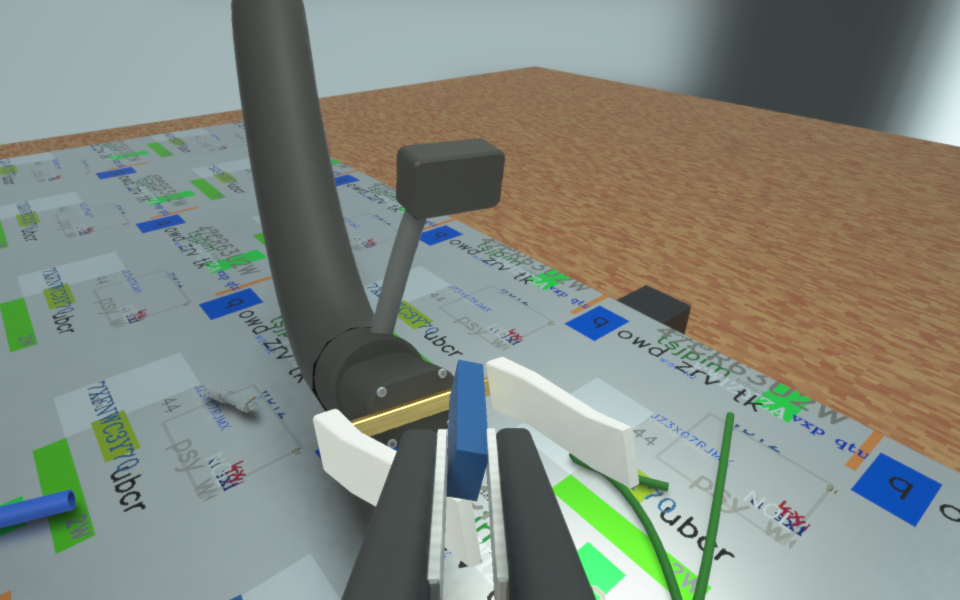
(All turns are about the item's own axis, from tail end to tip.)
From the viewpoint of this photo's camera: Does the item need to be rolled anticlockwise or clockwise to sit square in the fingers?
anticlockwise
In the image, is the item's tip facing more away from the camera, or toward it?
away
